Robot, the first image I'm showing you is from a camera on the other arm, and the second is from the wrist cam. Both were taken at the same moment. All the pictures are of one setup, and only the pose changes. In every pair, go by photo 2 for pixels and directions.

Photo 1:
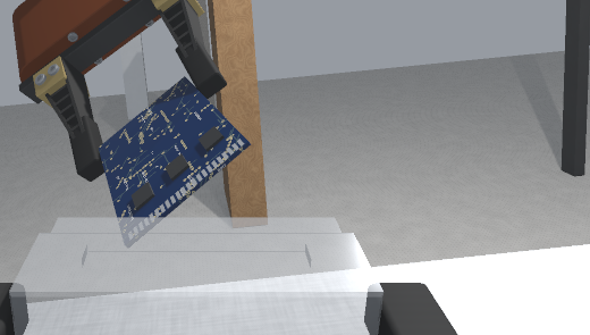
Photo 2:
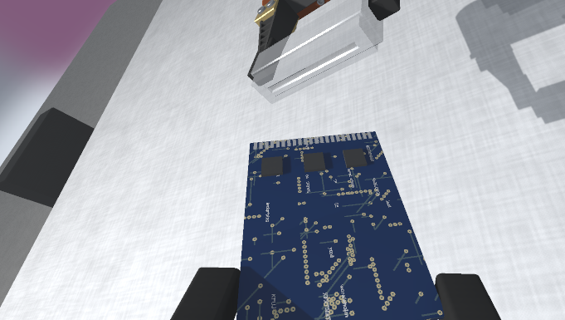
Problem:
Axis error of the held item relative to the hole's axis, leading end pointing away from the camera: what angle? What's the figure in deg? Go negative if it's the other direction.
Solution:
13

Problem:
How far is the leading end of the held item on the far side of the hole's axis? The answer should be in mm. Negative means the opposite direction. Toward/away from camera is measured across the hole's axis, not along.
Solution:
4

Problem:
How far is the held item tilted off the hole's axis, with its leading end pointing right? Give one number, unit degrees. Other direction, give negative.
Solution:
-12

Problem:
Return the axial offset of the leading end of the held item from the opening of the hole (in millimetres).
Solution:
34

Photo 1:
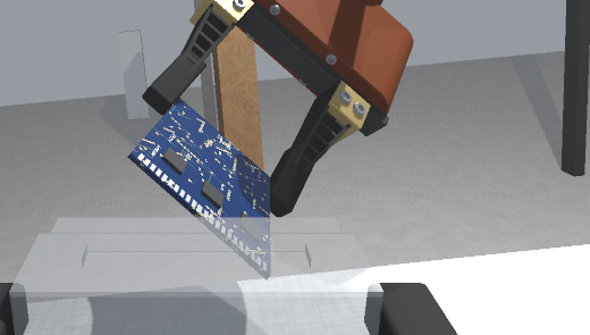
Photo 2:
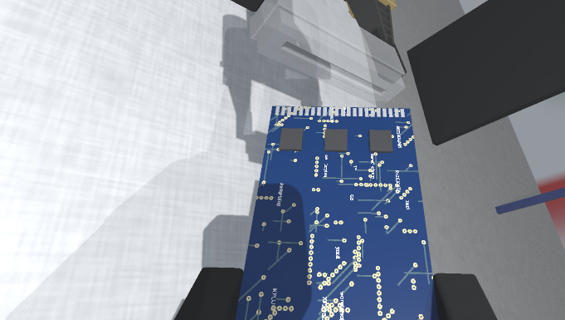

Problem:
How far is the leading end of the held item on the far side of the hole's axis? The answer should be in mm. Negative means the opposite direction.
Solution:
1

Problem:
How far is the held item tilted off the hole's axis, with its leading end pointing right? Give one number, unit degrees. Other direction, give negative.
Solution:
11

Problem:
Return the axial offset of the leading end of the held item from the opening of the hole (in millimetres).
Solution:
15
